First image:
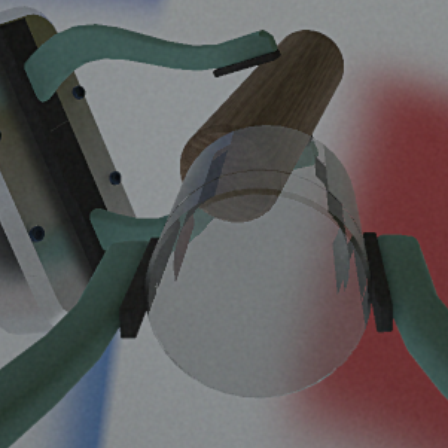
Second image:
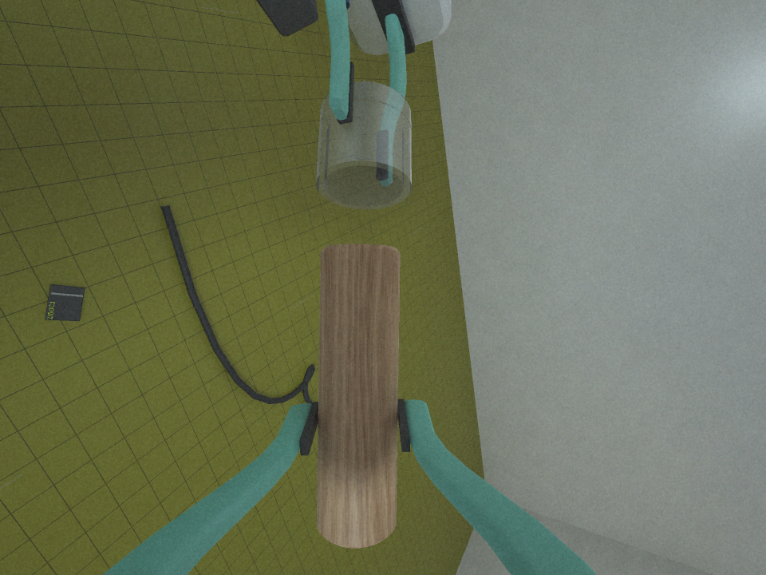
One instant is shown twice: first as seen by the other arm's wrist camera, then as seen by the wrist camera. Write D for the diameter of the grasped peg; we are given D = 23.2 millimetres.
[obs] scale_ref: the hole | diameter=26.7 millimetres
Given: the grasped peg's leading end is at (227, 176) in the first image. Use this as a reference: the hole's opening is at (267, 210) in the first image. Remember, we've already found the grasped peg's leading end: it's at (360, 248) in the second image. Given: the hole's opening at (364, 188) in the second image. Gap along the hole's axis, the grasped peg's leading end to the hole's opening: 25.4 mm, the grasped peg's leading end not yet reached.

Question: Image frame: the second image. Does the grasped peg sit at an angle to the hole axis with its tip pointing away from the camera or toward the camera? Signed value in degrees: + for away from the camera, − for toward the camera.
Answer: -14

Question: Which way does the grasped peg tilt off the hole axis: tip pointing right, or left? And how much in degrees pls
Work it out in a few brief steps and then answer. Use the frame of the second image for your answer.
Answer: Tip at (360, 248)
50 mm back along its center line: (358, 418)
If it were straight, that would be at (355, 428)
The difference has a component of 2.2 px right
At about 3.61 px/mm, that's 2.2 / 3.61 = 0.6 mm
Its tail end leans asin(0.6 / 50) = 1° that way, so its tip points left
Answer: Left, 1 degree

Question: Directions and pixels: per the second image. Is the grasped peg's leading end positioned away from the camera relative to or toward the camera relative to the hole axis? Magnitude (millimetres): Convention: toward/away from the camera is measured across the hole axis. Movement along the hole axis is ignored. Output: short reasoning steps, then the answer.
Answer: The second image: tip at (360, 248), hole at (364, 188)
The first image: tip at (227, 176), hole at (267, 210)
Let g be the gap along the axis, d the offset away from the second image's camera, and s the offset to the right in the second image
s ≈ -0.6 mm
In the second image it looks 17.0 mm out along the axis: 0.87 g + 0.49 d = 17.0
In the first image it looks -9.2 mm across the axis (right is positive): 0.86 d + 0.5 s = -9.2
Solving: g = 25.4 mm, d = -10.3 mm
Answer: Toward, 10.3 mm

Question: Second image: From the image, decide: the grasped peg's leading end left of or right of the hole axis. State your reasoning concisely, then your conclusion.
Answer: Tip at (360, 248), hole at (364, 188)
Gap along the axis ≈ 25.4 mm
Pushed straight in, it lands at (362, 171)
Its miss has a component of 1.9 px left
Scale that way ≈ 3.1 px/mm
Offset = 1.9 / 3.1 = 0.6 mm
Answer: Left

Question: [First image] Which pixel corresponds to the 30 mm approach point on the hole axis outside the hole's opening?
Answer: (273, 153)

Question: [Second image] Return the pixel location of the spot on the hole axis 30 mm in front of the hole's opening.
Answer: (361, 273)

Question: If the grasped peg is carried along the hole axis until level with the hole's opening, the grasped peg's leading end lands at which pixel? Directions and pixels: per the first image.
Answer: (213, 230)

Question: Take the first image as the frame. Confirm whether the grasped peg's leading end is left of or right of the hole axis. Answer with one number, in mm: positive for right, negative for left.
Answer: -8.8
